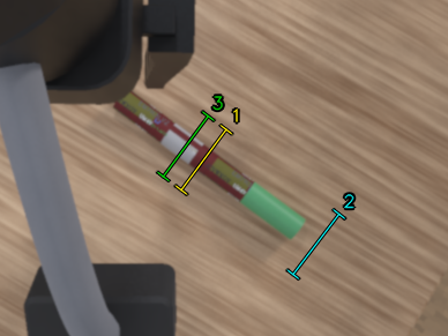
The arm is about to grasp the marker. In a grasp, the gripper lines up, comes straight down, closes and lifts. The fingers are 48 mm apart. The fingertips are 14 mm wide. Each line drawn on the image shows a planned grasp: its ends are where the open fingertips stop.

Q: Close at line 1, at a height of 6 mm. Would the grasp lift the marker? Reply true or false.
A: true
